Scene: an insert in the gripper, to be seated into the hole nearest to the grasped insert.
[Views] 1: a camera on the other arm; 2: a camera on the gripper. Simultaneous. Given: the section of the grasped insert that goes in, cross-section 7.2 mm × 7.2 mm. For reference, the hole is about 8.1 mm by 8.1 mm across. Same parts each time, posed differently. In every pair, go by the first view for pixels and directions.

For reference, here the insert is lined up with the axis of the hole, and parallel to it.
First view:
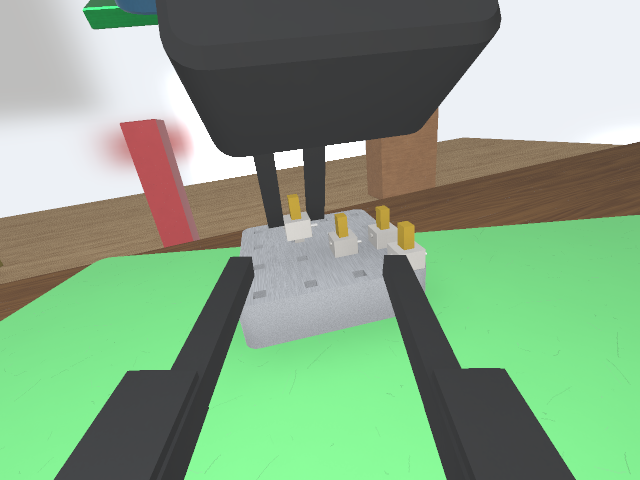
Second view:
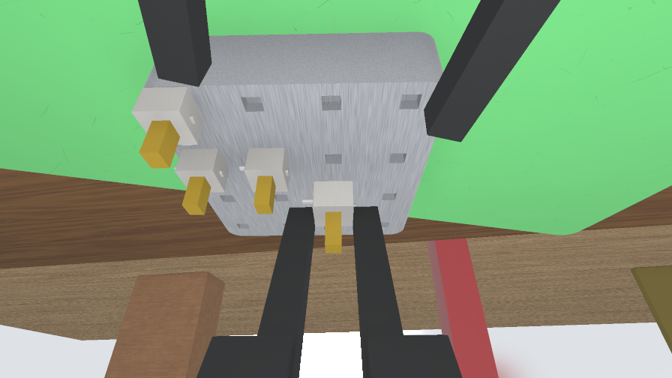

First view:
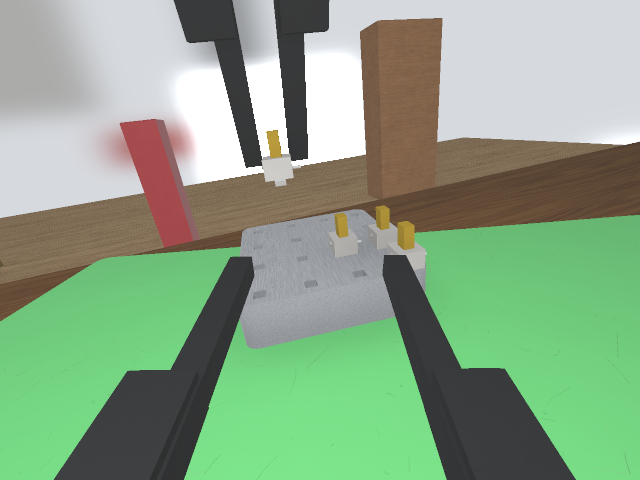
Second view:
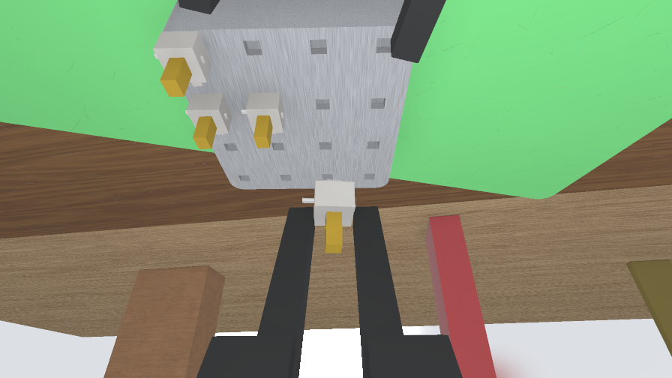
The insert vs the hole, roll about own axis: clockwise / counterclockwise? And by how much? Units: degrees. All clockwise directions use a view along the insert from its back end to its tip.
Clockwise, 5 deg
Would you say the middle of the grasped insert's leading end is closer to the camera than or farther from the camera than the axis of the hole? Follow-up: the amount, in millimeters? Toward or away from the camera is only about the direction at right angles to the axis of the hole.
Closer, 4 mm
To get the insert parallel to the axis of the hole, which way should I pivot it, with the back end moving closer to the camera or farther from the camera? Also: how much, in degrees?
0 deg
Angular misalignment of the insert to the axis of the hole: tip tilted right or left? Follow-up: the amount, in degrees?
0 deg
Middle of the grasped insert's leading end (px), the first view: [281, 184]

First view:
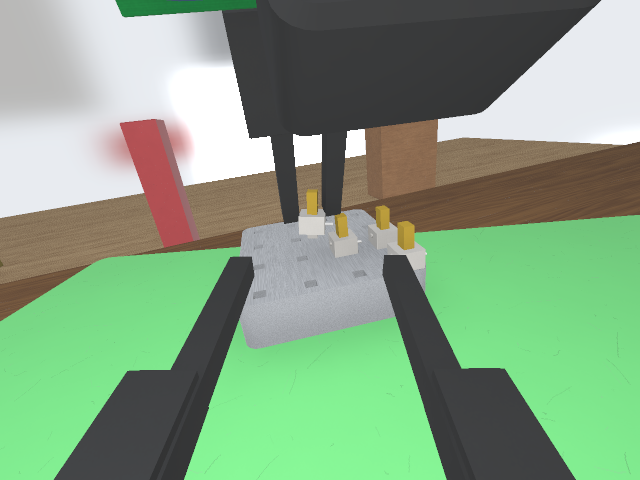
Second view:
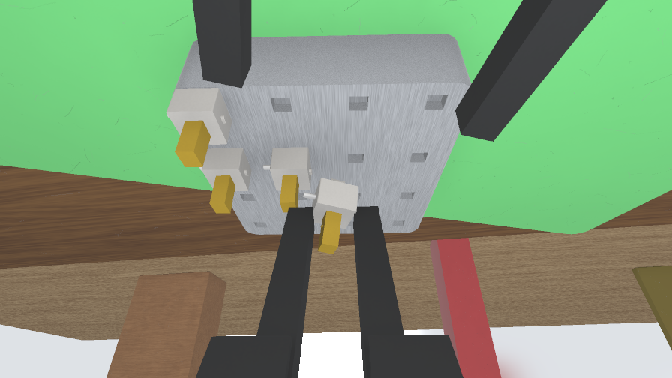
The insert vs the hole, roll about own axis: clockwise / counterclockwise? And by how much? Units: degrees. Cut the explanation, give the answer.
Clockwise, 15 deg
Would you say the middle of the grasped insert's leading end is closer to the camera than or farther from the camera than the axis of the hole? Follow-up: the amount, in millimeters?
Closer, 1 mm
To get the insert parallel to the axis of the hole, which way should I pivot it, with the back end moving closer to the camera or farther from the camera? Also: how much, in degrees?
Closer, 1 deg
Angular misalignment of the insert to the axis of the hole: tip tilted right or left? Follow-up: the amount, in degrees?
Left, 6 deg
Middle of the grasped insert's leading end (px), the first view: [312, 236]
